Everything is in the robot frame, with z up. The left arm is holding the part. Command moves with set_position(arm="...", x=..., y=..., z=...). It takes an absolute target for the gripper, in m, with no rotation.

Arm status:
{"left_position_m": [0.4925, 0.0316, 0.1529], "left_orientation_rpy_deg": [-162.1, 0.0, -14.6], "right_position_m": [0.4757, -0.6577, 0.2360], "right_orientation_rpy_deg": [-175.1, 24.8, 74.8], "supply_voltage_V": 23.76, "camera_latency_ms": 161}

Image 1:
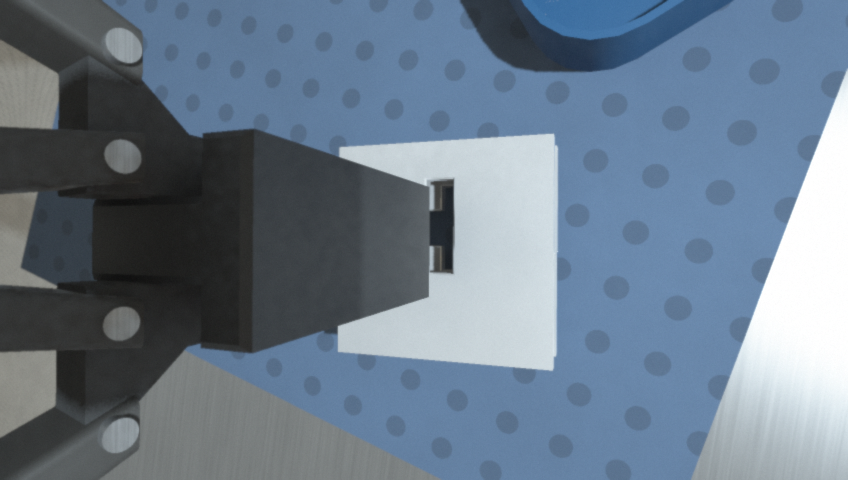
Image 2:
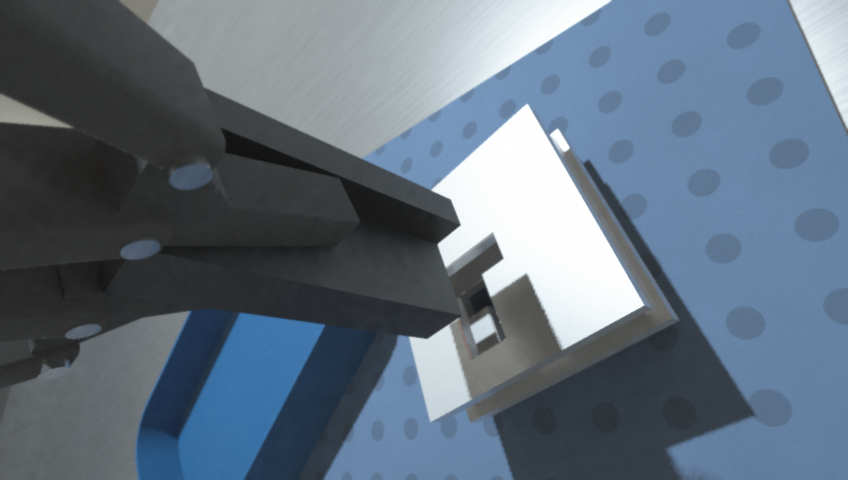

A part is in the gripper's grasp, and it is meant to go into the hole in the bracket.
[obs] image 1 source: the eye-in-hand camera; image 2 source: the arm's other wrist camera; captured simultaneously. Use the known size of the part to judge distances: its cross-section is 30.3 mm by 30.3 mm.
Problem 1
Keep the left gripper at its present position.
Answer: set_position(arm="left", x=0.4925, y=0.0316, z=0.1529)
